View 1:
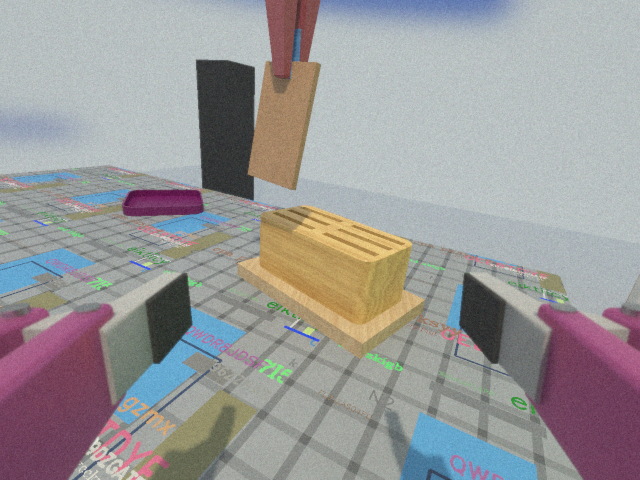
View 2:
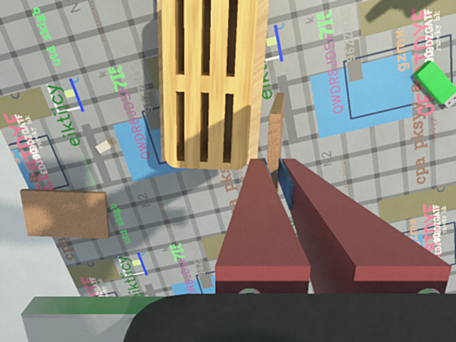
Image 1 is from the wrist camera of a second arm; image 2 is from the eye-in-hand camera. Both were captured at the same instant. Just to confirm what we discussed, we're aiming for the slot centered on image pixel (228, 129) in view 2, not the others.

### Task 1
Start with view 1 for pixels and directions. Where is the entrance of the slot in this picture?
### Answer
[293, 220]

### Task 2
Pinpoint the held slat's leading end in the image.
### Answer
[270, 182]

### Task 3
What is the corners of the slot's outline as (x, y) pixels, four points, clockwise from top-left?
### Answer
[271, 212], [277, 211], [316, 228], [311, 229]

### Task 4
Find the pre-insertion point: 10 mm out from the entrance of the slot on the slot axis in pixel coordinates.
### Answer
[293, 210]

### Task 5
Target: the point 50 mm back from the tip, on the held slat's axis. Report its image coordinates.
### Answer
[281, 119]

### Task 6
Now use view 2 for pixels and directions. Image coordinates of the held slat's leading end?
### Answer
[278, 133]

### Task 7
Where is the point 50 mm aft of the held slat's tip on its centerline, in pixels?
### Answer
[275, 152]

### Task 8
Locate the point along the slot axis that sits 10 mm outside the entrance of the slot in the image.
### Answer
[228, 132]

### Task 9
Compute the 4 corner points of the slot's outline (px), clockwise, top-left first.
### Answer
[225, 93], [234, 93], [230, 163], [222, 162]

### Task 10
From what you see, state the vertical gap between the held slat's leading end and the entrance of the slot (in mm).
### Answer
42 mm

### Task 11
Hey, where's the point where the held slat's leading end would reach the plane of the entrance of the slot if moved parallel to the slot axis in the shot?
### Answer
[271, 120]

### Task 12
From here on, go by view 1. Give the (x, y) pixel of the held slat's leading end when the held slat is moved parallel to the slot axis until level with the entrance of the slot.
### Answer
[269, 229]

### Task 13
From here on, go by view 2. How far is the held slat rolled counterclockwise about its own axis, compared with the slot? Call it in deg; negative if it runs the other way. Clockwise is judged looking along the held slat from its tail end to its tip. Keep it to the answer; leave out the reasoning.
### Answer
+2

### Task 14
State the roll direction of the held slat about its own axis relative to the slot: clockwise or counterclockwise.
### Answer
counterclockwise

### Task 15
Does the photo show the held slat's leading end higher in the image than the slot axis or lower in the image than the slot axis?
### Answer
higher

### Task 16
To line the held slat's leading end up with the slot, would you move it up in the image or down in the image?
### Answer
down

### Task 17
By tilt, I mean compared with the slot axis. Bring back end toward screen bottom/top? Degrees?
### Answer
Toward screen bottom, 2°

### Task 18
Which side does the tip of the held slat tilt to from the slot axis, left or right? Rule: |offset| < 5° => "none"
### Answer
right

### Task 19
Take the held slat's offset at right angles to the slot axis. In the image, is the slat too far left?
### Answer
No

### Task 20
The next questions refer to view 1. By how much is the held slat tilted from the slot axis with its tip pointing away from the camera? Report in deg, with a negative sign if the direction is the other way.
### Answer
-5

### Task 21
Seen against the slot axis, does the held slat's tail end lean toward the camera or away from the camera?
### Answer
away
